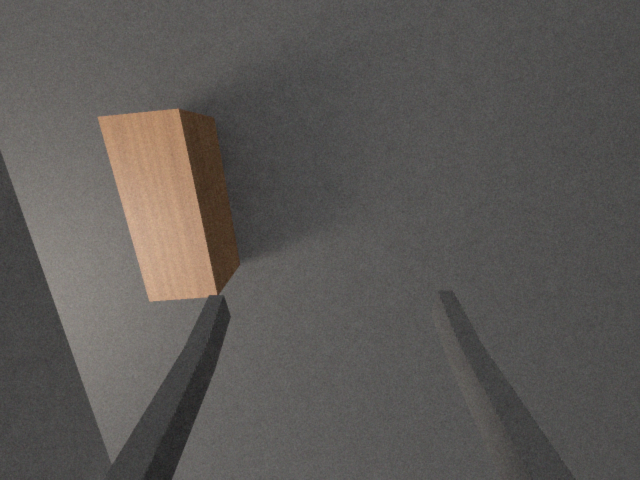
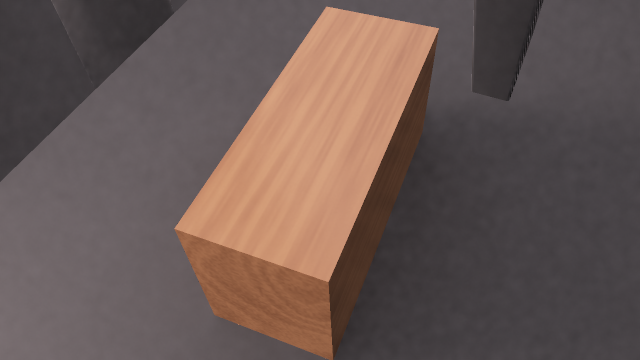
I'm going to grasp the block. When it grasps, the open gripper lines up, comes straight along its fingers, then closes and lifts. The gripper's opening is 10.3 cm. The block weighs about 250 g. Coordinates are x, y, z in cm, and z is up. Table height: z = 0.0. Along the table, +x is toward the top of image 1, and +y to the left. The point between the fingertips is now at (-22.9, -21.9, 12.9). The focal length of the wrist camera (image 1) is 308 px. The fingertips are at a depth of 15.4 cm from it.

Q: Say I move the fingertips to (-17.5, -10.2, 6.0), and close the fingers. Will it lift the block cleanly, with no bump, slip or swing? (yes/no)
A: yes

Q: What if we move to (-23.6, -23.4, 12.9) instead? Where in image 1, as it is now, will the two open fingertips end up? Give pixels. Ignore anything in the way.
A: (257, 320) and (461, 316)

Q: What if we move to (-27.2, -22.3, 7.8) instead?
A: (260, 325) and (408, 322)

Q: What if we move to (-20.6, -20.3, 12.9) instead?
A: (190, 265) and (404, 260)

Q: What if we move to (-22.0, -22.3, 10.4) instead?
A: (246, 270) and (427, 266)

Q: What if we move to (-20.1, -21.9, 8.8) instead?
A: (244, 231) and (415, 227)

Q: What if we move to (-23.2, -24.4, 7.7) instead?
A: (288, 272) and (444, 269)

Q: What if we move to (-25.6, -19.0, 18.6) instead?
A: (104, 452) and (394, 451)
